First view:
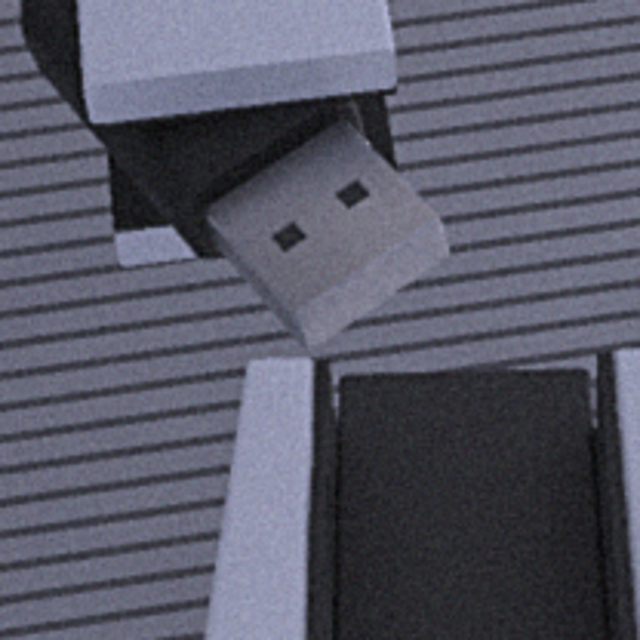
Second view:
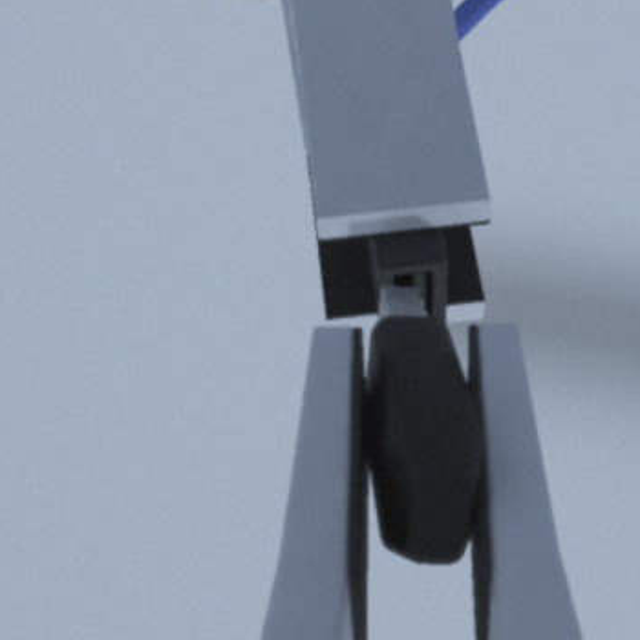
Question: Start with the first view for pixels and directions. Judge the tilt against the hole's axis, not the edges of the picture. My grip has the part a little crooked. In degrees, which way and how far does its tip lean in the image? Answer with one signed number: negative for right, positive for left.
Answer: -34°
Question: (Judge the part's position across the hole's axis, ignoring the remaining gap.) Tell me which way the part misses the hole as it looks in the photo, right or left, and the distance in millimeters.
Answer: Left, 5.9 millimeters
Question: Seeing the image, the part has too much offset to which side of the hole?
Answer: The left
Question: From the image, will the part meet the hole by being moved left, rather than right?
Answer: No
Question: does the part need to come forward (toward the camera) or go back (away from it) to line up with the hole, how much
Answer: back, 3.1 mm
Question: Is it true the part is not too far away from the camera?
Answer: Yes
